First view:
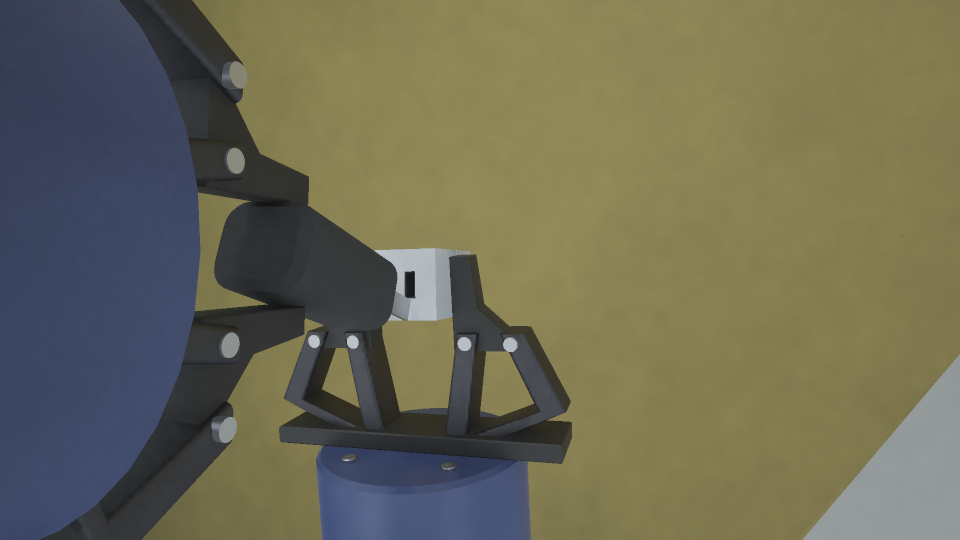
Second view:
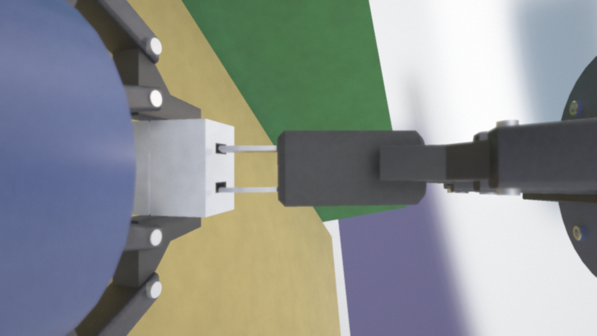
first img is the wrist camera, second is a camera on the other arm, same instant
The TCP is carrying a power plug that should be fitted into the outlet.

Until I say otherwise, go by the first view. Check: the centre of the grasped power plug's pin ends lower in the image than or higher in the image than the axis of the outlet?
lower
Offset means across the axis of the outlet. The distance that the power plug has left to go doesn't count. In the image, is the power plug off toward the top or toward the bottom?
Bottom
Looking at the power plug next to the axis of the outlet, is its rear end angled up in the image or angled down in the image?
up
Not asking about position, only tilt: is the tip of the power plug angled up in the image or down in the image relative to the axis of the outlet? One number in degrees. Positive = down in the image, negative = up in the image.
17
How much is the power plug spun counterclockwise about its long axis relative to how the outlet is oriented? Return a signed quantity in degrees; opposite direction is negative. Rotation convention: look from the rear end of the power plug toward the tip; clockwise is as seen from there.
-3
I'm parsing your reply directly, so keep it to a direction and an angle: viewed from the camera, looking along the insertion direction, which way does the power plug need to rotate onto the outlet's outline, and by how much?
counterclockwise 3°
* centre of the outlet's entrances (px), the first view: (390, 285)
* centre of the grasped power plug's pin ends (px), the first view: (388, 309)
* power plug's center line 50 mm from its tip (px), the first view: (291, 259)
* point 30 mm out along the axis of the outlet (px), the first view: (340, 288)
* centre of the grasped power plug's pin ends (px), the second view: (220, 169)
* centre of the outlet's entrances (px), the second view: (221, 168)
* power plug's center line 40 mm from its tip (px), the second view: (347, 168)
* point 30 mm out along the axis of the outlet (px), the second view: (309, 168)
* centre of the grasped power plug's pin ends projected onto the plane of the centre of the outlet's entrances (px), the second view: (211, 169)
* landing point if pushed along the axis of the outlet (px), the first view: (392, 308)
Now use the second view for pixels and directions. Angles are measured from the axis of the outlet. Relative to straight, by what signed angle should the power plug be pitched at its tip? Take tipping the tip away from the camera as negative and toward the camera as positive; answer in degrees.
-17°
